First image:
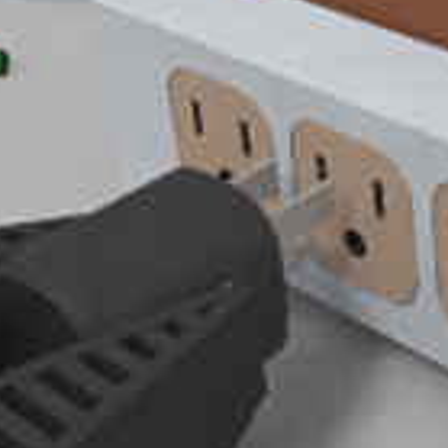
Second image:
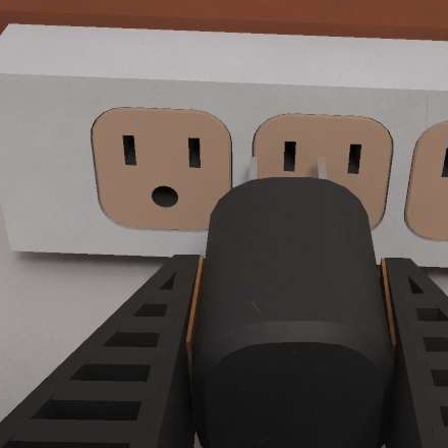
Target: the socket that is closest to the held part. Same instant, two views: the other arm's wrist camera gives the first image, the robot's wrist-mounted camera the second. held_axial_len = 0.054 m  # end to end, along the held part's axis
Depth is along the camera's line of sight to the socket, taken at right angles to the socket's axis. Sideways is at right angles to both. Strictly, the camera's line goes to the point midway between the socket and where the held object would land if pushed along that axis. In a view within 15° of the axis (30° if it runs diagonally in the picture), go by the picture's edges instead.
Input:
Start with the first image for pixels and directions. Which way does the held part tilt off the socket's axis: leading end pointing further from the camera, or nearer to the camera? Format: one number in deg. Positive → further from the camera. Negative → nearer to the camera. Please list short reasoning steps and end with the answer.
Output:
If it were straight, the held part would be seen about 57° from end-on
It's seen about 54° from end-on
Its rear end leans 57 - 54 = 3° nearer to the camera, so its leading end points further from the camera
So: 3
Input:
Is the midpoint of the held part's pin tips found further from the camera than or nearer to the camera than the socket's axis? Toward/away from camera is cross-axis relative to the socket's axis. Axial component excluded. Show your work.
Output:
The first image: leading end at [307, 212], socket at [352, 213]
The second image: leading end at [287, 191], socket at [320, 179]
Let g be the gap along the axis, d the offset away from the first image's camera, and s the offset downward in the first image
s ≈ -3.9 mm
In the first image it looks 6.3 mm out along the axis: 0.82 g + 0.57 d + 0.01 s = 6.3
In the second image it looks -6.6 mm across the axis (right is positive): -0.82 d + 0.58 s = -6.6
Solving: g = 4.1 mm, d = 5.3 mm
So: Further
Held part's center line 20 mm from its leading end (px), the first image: [218, 265]
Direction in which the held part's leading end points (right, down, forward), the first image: [0.73, -0.39, 0.56]
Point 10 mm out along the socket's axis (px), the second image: [321, 209]
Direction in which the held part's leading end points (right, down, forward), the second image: [-0.01, -0.54, 0.84]
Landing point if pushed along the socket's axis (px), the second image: [287, 180]
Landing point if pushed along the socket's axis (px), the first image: [324, 202]
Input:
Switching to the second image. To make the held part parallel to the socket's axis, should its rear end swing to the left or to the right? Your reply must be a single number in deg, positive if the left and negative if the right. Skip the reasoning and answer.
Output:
2
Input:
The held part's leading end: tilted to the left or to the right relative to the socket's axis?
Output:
Left
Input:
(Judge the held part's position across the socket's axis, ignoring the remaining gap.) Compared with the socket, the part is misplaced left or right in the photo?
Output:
Left
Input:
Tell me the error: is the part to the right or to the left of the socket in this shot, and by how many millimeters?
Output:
To the left, 6.6 millimeters
